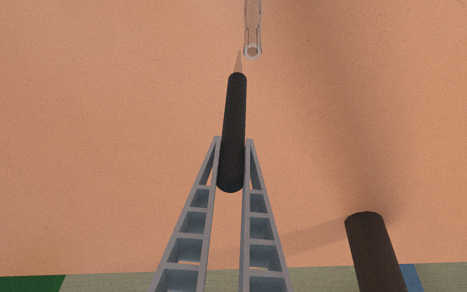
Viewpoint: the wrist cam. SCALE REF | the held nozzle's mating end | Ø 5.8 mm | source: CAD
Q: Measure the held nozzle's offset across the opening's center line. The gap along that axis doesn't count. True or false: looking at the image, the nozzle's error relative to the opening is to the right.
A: False
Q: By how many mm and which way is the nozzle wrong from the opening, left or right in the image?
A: 7.9 mm left
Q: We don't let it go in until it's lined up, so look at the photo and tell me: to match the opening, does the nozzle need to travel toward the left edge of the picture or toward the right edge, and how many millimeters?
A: Toward the right edge, 7.9 mm
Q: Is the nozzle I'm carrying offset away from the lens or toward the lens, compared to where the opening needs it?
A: It's offset toward the lens.
